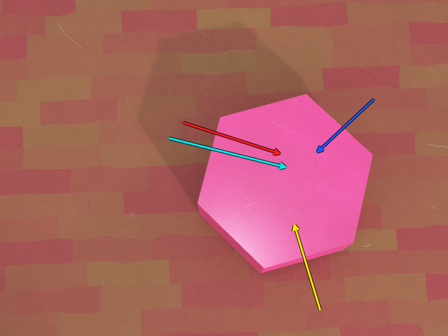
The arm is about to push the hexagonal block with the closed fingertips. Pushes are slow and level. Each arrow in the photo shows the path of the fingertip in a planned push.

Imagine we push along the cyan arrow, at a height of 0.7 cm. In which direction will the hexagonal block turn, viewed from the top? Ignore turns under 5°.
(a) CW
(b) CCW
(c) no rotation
a
